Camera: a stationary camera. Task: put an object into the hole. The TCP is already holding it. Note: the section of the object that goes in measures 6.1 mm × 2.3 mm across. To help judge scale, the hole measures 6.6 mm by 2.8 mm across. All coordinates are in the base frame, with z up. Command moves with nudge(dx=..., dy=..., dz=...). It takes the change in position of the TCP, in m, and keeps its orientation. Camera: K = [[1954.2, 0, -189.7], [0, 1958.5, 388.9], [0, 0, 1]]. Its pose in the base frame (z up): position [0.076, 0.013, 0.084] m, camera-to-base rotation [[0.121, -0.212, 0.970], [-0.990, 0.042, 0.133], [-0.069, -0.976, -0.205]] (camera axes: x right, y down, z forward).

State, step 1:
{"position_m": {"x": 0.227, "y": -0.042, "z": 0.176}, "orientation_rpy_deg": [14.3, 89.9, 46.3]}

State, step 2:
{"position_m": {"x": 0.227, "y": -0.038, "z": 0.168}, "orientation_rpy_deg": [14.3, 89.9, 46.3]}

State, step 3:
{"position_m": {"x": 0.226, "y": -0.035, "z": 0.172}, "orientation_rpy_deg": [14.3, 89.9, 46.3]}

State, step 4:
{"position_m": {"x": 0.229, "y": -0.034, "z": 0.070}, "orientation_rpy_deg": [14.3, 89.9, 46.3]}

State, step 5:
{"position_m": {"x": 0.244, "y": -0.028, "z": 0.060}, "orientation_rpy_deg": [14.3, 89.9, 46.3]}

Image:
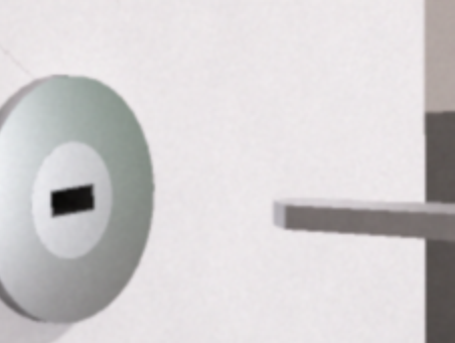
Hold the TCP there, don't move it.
nudge(dx=0.000, dy=0.000, dz=0.000)
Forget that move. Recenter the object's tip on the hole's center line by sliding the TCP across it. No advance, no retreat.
nudge(dx=0.000, dy=0.000, dz=0.000)
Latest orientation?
[14.3, 89.9, 46.3]
